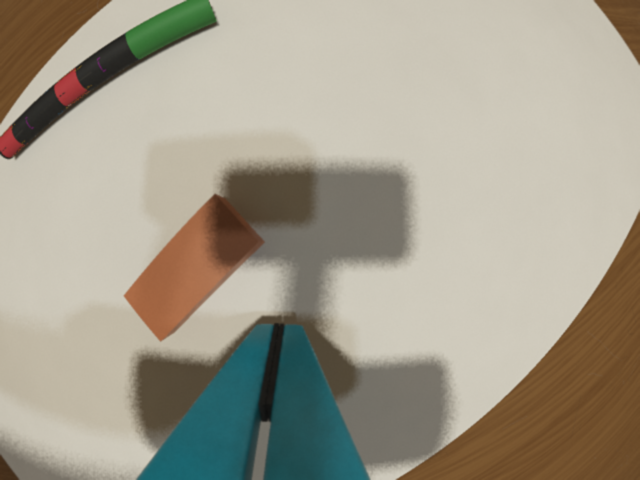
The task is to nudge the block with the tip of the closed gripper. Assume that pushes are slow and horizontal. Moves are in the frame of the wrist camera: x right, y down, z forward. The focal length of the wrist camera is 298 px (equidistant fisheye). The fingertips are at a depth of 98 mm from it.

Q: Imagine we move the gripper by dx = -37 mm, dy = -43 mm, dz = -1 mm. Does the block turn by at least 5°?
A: Yes
